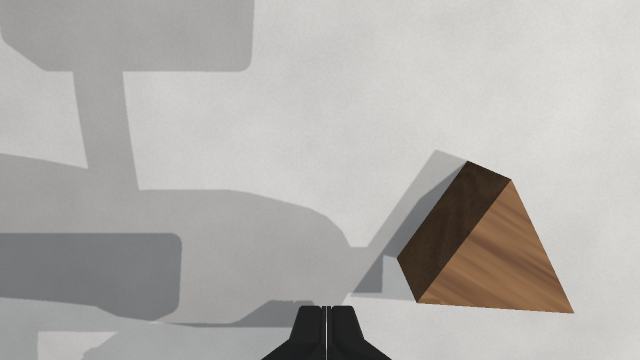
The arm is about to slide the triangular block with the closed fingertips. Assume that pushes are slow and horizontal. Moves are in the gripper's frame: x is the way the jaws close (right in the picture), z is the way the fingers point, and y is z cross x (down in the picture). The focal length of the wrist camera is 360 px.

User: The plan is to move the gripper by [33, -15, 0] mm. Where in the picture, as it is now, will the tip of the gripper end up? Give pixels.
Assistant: [428, 280]

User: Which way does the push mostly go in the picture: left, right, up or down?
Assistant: right

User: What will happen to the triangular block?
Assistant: It slides along with almost no turn.
